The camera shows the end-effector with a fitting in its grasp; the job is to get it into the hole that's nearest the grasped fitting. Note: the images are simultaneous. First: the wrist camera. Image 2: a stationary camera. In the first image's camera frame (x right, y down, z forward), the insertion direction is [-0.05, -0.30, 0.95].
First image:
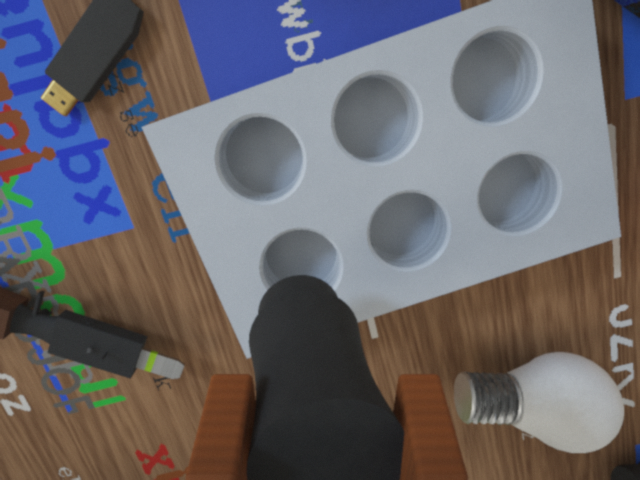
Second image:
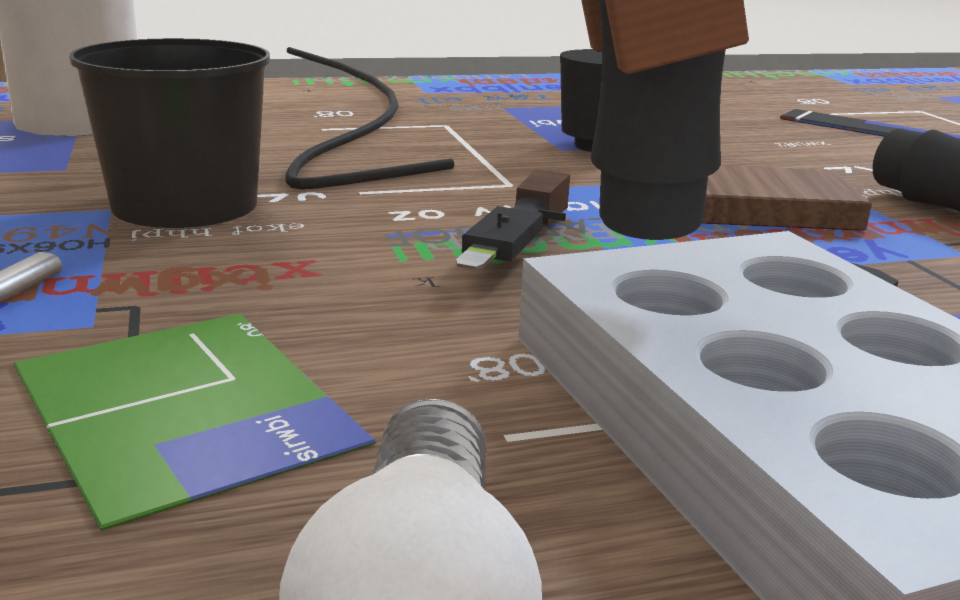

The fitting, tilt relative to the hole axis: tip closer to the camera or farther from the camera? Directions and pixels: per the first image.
closer
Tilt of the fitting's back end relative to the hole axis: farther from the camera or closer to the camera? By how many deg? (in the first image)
3.7° farther
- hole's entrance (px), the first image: [301, 268]
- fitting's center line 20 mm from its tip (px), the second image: [657, 125]
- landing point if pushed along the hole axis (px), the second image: [642, 289]
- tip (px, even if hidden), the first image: [299, 310]
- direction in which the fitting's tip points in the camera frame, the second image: [0.02, 0.87, 0.49]
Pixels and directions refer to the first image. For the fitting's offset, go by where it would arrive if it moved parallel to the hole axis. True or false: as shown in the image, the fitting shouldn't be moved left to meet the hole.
True
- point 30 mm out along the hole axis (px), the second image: [687, 153]
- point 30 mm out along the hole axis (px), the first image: [302, 316]
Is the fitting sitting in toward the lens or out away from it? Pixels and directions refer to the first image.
out
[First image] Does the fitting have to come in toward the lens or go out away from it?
in
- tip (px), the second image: [650, 218]
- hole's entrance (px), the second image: [669, 291]
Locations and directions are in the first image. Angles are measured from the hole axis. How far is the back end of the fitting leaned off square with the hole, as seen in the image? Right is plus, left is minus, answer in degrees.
5.6°
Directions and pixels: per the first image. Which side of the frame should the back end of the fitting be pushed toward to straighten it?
Left
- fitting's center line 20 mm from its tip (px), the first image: [308, 357]
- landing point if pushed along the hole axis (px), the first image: [299, 285]
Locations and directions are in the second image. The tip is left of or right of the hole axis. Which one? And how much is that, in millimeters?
5.6 mm left
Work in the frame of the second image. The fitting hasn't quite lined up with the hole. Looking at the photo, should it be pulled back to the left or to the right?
It should be pulled back to the right.
